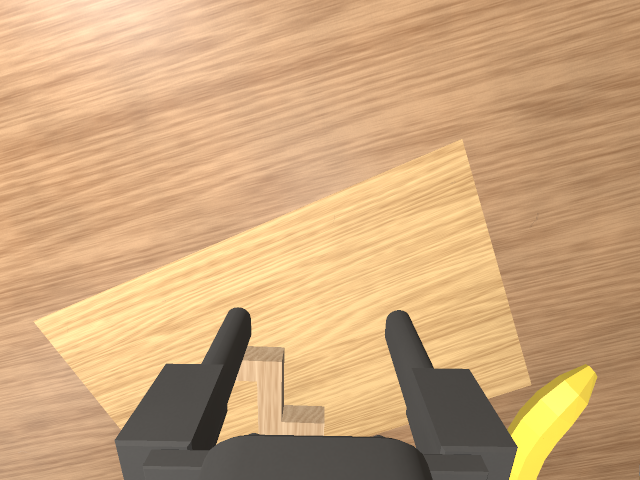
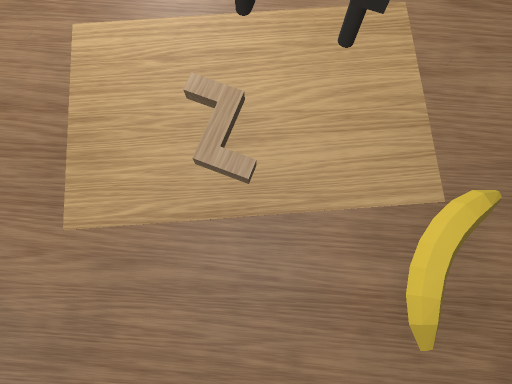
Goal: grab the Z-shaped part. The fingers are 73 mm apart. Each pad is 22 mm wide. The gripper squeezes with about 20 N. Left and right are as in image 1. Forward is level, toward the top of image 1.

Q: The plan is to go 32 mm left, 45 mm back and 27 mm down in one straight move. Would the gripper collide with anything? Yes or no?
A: No
